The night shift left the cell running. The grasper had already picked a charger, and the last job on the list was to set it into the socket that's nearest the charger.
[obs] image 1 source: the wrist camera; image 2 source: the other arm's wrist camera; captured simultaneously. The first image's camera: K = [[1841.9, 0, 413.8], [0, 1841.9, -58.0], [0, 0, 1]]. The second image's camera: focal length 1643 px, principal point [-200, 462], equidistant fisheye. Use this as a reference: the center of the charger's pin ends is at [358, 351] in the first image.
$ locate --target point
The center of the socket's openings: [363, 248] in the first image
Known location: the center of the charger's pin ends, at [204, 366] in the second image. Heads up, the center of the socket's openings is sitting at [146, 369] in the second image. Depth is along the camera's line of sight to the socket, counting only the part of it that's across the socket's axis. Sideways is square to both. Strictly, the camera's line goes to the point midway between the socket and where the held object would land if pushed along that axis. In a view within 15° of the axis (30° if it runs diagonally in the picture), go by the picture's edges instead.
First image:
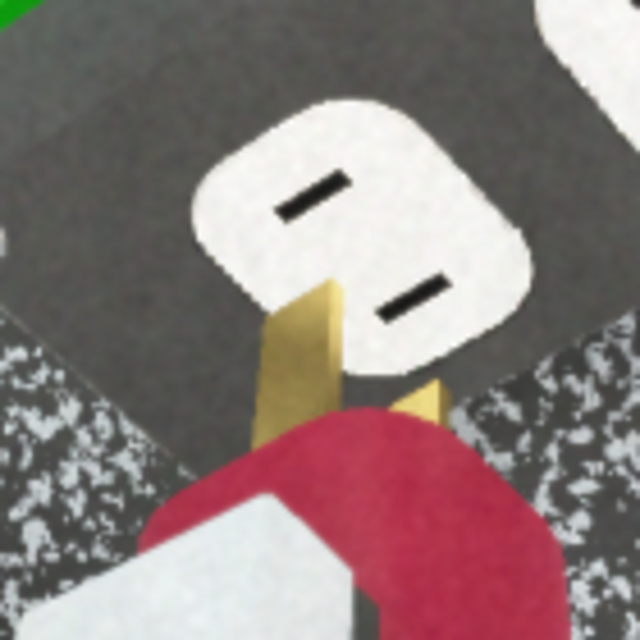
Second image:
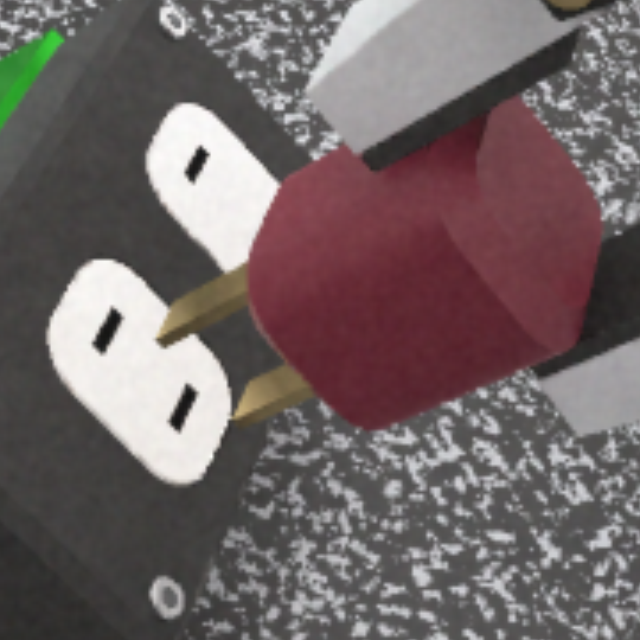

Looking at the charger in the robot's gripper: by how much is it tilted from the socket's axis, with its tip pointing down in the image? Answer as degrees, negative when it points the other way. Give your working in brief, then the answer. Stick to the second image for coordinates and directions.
Tip at [204, 366]
30 mm back along its center line: [416, 260]
If it were straight, that would be at [416, 261]
The difference has a component of 0.3 px up in the image
At about 10.47 px/mm, that's 0.3 / 10.47 = 0.0 mm
Its tail end leans asin(0.0 / 30) = 0° that way
Final answer: 0
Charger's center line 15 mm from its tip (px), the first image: [353, 506]
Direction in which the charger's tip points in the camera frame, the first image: [0.00, -0.51, 0.86]
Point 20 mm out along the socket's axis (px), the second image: [273, 304]
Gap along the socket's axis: 8.5 mm
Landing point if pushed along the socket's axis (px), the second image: [152, 392]
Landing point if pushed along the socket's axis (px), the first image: [361, 275]
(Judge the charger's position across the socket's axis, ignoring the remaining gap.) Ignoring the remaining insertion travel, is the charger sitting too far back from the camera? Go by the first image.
Yes.
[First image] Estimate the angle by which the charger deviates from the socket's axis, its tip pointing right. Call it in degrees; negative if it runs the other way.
0
